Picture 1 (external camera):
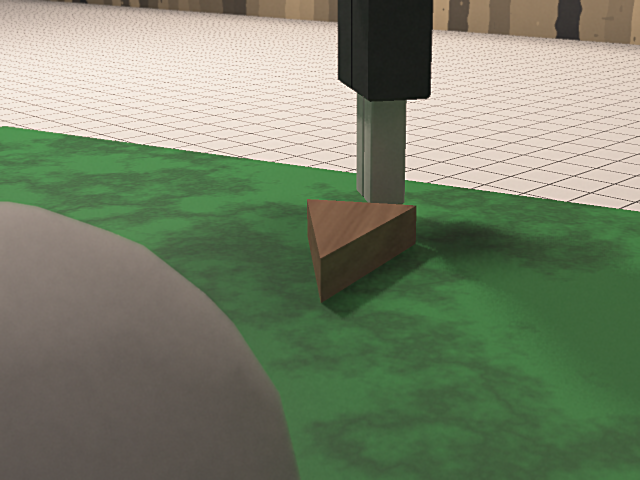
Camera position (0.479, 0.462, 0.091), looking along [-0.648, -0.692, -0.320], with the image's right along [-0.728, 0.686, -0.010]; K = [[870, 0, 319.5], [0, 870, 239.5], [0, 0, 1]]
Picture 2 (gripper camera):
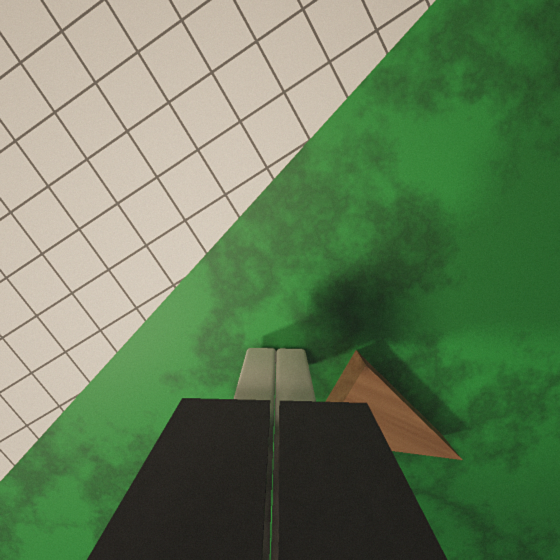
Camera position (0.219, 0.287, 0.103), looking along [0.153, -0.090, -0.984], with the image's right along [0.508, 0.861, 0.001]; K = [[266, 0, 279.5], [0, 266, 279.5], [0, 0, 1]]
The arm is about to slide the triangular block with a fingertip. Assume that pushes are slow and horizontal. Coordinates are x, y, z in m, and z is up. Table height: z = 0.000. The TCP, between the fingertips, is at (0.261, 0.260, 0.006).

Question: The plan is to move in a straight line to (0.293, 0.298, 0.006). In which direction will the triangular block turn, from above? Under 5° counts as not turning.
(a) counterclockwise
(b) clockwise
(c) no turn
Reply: b
